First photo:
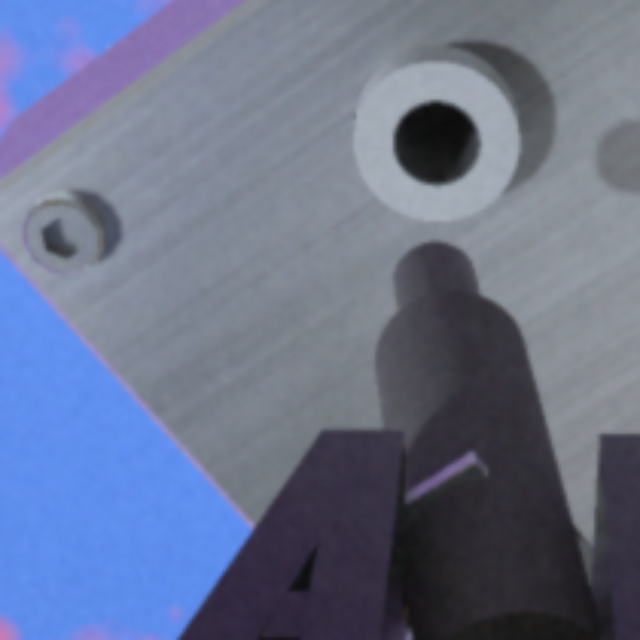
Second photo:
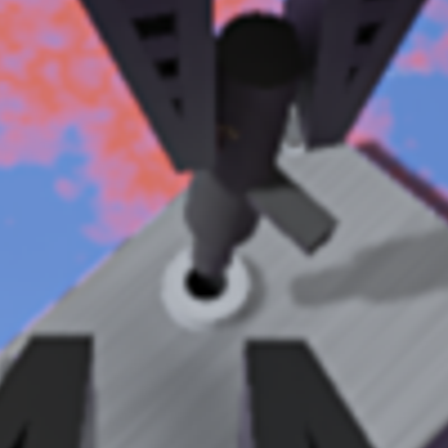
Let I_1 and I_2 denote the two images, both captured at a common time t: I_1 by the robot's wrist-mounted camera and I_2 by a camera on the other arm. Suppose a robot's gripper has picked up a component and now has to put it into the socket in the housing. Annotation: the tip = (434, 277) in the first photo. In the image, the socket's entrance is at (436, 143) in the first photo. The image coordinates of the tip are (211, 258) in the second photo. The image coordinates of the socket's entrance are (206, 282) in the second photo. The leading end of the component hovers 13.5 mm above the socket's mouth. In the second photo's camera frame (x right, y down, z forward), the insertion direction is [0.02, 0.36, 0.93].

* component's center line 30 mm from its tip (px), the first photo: (485, 533)
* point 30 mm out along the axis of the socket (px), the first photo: (432, 327)
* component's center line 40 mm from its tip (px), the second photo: (256, 69)
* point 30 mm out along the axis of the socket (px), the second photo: (206, 156)
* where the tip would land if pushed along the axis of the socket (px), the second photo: (211, 308)
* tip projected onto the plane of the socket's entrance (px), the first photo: (435, 200)

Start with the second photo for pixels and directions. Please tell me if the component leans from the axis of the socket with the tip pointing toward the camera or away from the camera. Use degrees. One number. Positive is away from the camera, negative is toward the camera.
2

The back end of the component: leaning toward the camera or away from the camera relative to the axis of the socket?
toward

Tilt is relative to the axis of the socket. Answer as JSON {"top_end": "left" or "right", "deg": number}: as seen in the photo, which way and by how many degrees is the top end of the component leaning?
{"top_end": "right", "deg": 6}

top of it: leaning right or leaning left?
right

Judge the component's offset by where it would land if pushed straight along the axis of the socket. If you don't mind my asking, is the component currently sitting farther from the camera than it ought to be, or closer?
closer

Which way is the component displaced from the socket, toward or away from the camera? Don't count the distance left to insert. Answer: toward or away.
toward

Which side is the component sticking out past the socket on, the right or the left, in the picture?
right

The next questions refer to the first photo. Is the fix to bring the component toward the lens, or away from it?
Toward the lens, 4 mm.

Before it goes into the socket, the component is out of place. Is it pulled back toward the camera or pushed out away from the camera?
Pushed out
